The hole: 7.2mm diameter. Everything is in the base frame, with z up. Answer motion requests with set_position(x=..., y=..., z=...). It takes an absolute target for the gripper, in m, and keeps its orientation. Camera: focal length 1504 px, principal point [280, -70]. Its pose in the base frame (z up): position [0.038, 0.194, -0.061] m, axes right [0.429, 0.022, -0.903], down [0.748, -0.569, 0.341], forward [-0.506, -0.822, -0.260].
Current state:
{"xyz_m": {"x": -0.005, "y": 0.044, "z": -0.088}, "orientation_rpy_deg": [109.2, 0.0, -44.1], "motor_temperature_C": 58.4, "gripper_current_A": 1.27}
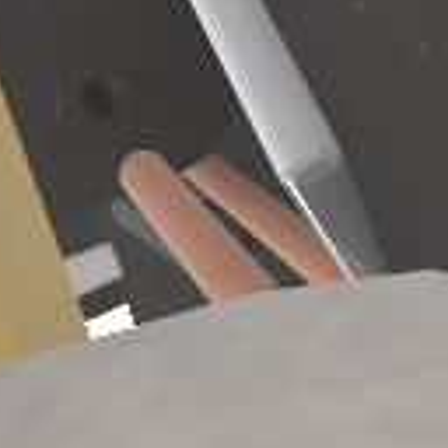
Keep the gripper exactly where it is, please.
set_position(x=-0.005, y=0.044, z=-0.088)

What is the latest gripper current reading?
1.27 A

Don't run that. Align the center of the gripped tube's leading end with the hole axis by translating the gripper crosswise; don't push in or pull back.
set_position(x=-0.007, y=0.047, z=-0.088)
